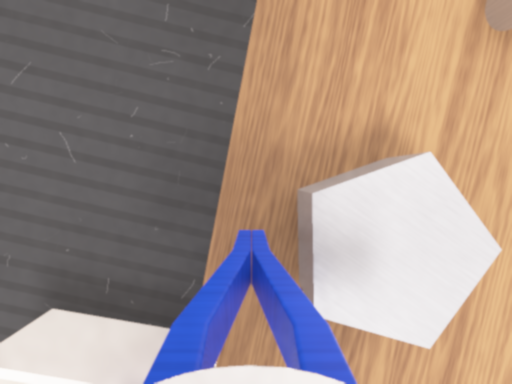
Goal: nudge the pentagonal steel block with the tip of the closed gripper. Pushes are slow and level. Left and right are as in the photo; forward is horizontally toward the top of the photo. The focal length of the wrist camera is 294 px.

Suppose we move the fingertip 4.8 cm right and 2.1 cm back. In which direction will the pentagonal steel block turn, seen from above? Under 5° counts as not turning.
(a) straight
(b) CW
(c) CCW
c
